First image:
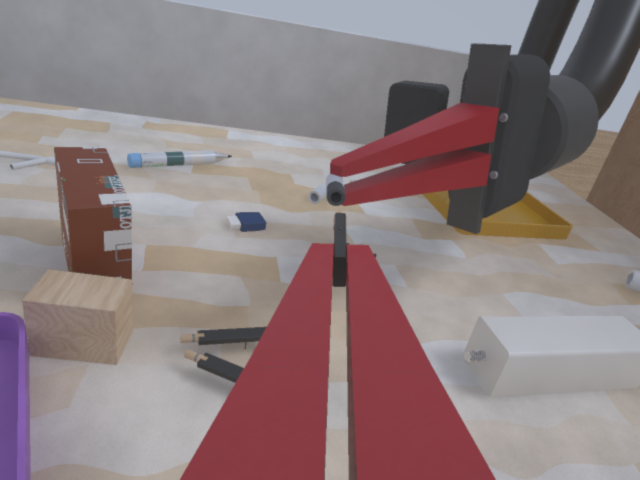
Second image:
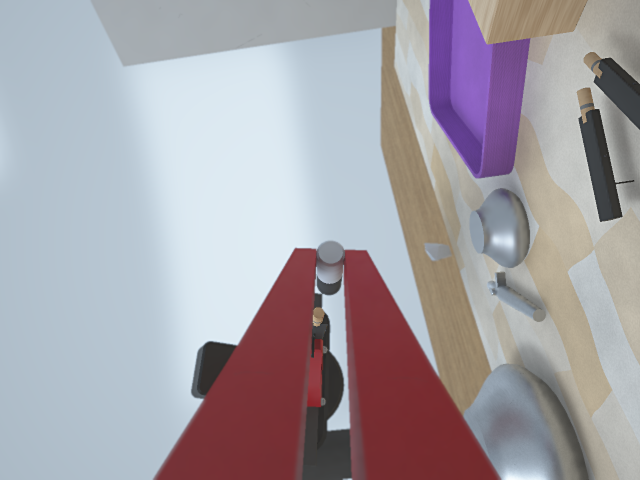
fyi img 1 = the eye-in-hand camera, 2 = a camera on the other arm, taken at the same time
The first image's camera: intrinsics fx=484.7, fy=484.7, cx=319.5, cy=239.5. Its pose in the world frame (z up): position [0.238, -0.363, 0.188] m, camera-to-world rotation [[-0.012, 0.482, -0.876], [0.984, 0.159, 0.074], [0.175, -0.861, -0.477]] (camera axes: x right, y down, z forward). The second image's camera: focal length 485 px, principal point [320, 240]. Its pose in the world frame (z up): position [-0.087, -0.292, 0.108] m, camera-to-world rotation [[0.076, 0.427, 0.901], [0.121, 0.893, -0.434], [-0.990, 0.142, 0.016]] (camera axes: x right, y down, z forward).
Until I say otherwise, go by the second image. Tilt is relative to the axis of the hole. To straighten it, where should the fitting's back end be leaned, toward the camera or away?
It should be leaned toward the camera.
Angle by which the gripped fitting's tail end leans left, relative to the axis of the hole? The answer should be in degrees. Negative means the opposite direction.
+4
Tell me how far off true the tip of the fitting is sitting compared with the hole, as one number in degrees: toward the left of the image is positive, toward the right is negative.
-4°
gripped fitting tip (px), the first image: [340, 216]
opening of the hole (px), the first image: [336, 197]
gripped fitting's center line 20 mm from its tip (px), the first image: [339, 236]
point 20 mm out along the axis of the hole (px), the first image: [337, 215]
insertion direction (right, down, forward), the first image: [0.00, -0.41, 0.91]
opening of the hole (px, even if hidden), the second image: [328, 284]
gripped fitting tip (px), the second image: [318, 312]
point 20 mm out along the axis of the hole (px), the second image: [327, 304]
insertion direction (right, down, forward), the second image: [0.00, -0.44, -0.90]
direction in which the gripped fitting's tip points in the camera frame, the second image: [0.07, -0.39, -0.92]
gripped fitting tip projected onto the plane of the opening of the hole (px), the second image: [318, 284]
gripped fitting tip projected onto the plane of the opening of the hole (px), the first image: [337, 190]
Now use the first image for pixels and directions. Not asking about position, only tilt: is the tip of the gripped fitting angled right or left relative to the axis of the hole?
right
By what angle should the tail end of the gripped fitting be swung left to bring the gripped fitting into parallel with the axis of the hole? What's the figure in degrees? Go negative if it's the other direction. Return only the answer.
-2
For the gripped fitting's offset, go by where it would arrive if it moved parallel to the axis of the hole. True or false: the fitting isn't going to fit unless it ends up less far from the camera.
False
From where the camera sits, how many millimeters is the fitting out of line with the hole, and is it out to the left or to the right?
0.7 mm, to the right
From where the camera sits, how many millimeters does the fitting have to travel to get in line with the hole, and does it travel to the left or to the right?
0.7 mm, to the left
